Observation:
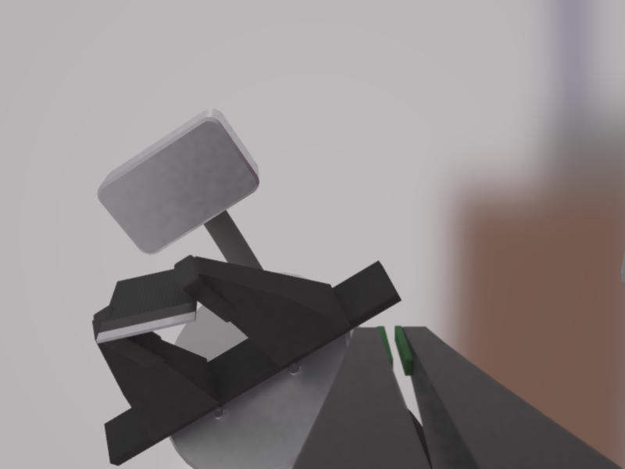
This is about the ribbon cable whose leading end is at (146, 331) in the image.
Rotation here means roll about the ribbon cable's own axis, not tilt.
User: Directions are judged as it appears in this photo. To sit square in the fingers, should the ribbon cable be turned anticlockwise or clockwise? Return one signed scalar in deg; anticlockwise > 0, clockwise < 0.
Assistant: 21
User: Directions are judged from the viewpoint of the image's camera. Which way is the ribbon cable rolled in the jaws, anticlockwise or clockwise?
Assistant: clockwise
